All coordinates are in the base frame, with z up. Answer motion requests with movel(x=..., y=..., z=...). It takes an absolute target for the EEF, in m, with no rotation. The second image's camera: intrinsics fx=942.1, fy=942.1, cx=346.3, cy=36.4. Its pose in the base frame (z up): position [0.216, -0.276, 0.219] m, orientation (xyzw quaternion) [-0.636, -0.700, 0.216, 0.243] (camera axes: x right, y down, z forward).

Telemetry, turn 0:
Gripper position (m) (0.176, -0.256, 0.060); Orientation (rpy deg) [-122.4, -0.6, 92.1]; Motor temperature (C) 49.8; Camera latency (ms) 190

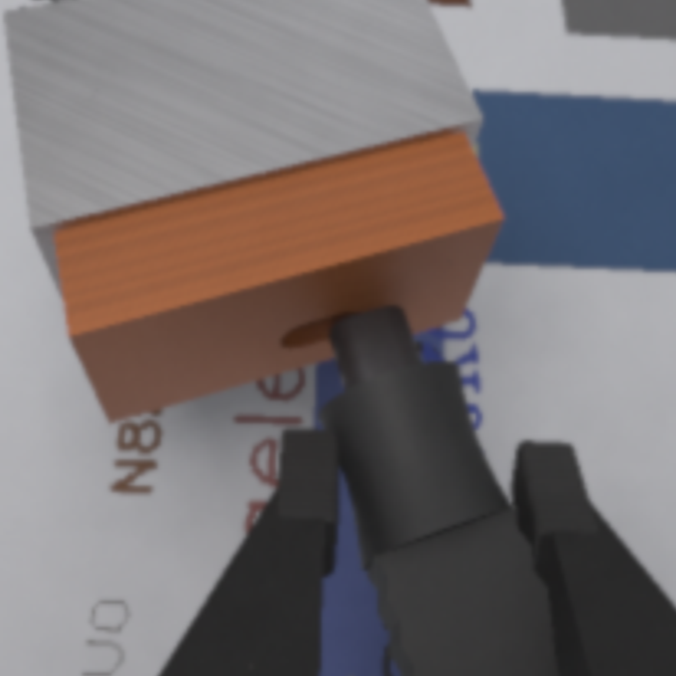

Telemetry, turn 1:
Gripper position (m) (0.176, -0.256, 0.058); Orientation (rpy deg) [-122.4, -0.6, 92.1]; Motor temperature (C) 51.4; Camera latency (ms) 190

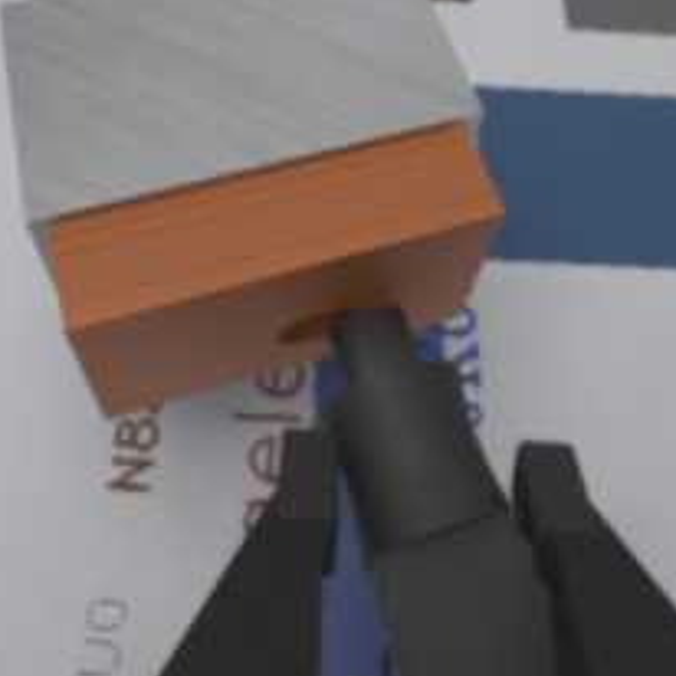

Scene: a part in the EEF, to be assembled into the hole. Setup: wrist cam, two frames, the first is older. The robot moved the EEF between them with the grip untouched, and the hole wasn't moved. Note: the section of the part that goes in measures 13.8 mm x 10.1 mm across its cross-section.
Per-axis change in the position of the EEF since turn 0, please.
(0.000, 0.000, -0.002)
